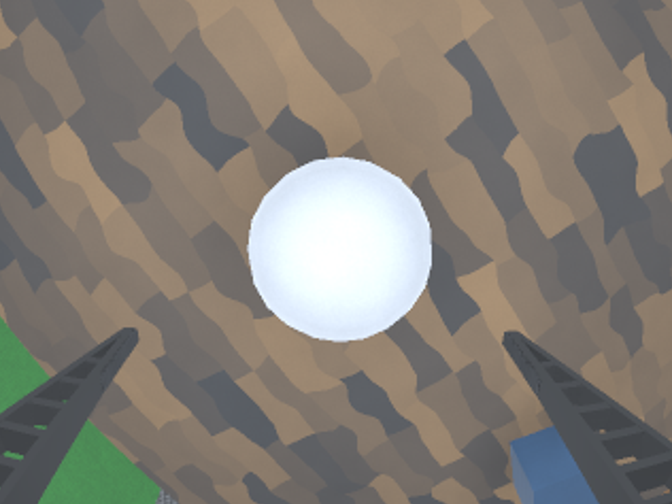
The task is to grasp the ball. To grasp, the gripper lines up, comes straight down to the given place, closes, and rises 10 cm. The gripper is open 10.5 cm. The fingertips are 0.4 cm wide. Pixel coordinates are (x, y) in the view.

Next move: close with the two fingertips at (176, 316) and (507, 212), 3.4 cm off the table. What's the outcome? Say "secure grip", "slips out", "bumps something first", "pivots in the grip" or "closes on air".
secure grip
